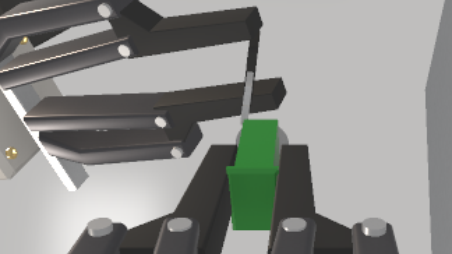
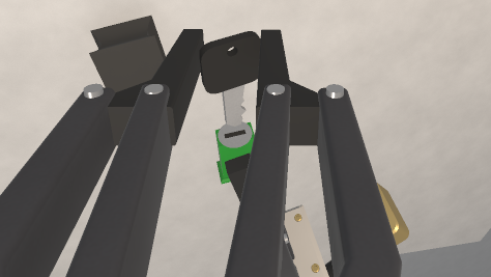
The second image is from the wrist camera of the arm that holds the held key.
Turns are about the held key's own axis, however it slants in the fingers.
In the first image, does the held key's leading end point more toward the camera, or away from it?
toward
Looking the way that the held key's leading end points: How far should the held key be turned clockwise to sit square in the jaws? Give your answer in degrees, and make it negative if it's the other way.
+25
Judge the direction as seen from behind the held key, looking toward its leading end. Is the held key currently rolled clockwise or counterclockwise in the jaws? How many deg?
counterclockwise, 25 degrees
